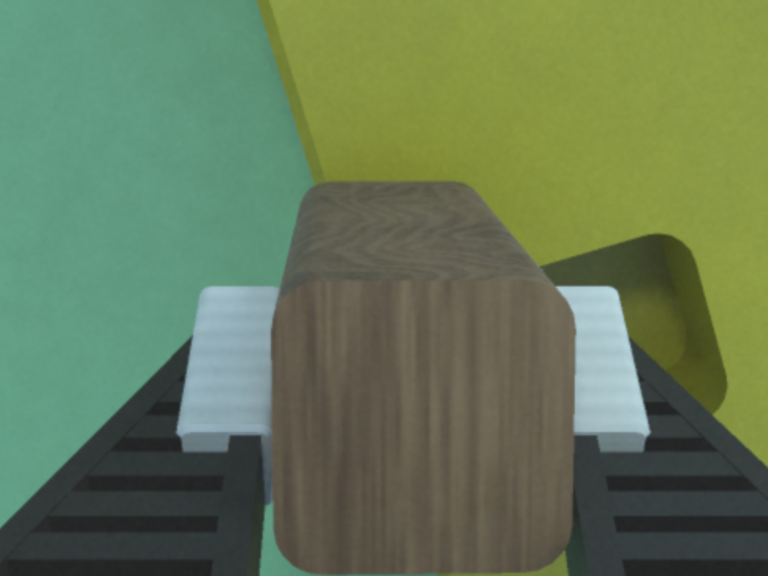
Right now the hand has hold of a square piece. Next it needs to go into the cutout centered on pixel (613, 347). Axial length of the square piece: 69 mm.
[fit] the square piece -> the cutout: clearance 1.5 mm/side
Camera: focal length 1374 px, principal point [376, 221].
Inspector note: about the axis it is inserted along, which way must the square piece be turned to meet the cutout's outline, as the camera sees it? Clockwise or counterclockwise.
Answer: counterclockwise
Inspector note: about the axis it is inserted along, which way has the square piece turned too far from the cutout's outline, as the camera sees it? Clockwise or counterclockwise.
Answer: clockwise
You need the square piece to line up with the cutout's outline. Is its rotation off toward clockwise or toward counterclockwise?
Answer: It's off toward clockwise.
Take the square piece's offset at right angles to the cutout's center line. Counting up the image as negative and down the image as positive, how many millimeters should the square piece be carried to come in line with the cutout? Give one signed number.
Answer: +10.3 mm
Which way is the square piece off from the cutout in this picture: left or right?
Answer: left
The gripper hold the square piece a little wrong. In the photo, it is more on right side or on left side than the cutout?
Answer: Left side
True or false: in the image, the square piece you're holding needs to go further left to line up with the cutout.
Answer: False
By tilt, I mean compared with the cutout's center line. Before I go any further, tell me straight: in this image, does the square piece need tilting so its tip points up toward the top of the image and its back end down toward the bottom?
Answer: Yes
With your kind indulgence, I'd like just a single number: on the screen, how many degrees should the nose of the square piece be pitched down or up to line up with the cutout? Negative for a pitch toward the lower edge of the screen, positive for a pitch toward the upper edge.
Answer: +2°
